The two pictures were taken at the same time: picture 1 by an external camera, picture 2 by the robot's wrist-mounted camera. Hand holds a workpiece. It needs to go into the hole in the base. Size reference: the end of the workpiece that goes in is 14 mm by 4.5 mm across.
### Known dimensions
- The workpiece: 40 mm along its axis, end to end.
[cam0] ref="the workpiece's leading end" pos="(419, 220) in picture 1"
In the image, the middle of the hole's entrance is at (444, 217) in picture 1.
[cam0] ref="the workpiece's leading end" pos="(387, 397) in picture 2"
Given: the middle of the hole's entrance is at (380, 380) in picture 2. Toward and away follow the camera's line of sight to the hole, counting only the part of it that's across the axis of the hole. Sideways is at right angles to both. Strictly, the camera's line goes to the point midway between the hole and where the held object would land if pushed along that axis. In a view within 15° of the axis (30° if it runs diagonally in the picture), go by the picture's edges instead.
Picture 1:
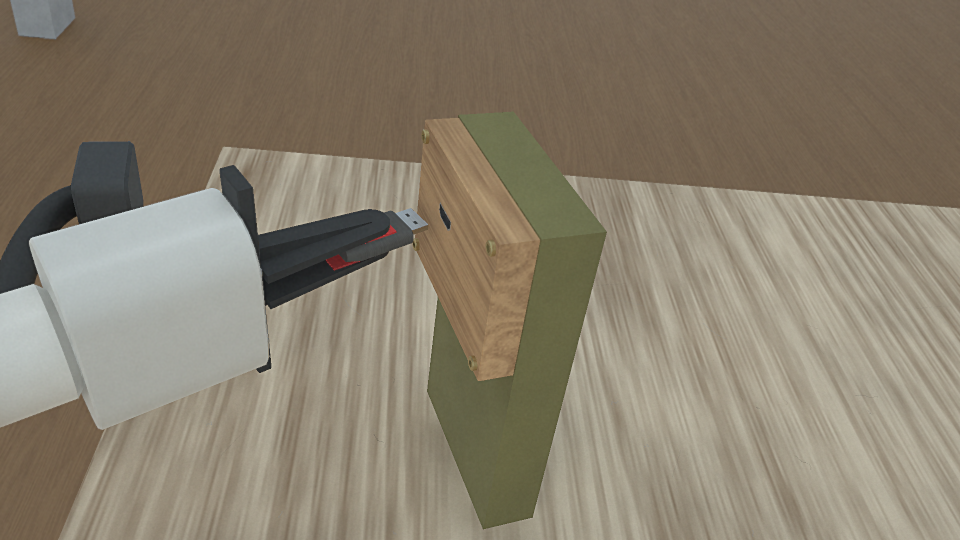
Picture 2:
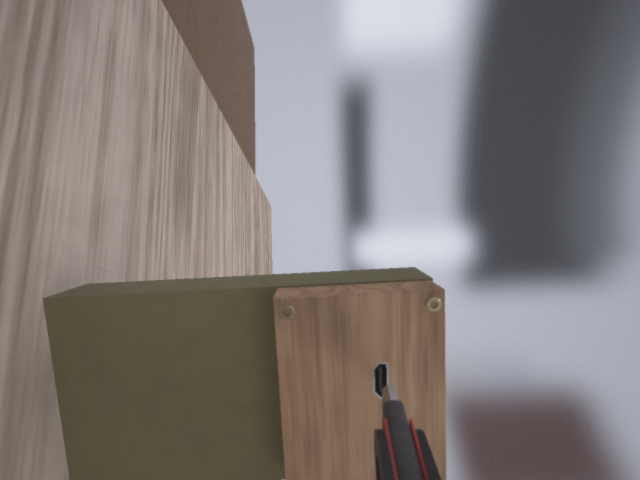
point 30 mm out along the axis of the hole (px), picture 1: (377, 224)
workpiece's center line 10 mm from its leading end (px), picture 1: (399, 227)
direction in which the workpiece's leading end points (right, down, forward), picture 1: [0.81, -0.32, 0.49]
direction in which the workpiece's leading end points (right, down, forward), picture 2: [0.03, -0.38, 0.92]
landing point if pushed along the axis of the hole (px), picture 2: (381, 380)
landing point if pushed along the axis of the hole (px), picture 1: (445, 217)

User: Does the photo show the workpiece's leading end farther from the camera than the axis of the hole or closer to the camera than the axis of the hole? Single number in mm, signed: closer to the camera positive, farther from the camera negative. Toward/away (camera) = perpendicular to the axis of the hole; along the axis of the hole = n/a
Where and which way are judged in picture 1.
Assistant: 0.3

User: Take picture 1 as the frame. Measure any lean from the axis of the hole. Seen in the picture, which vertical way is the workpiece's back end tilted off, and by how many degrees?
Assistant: Down, 12°

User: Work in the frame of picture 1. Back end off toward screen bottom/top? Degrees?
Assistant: Toward screen bottom, 12°

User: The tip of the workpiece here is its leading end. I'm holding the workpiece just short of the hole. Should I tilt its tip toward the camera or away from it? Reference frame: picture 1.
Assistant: Toward the camera.

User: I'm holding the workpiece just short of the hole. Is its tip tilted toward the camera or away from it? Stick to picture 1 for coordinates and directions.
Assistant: Away from the camera.

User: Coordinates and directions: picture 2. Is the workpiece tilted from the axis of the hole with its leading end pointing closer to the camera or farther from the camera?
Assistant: closer

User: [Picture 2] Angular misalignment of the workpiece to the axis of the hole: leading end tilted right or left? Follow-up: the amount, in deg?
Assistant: 7° right

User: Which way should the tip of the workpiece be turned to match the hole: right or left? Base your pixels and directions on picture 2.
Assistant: Left
